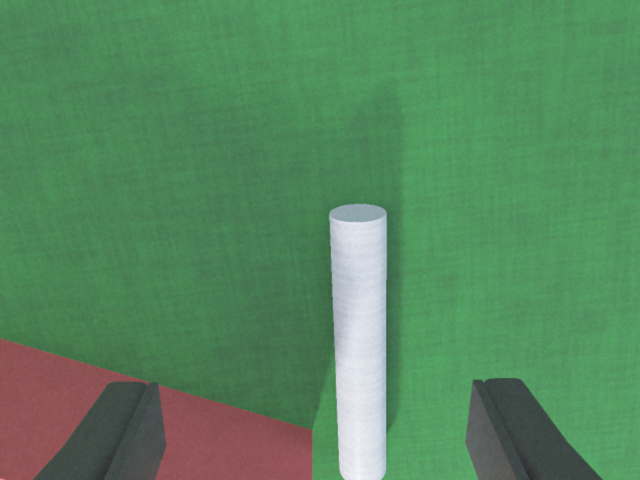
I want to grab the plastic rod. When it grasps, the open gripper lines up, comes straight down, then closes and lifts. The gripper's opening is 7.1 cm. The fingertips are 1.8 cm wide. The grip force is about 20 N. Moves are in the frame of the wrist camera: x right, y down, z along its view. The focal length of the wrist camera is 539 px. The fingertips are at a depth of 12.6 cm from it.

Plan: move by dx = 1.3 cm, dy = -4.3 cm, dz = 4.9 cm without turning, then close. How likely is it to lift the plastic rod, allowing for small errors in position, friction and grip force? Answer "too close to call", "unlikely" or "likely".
too close to call

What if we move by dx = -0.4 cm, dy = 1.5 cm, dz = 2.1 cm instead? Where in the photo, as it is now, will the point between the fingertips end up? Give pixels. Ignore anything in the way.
[302, 443]

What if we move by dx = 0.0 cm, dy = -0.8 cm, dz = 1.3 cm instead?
[316, 366]
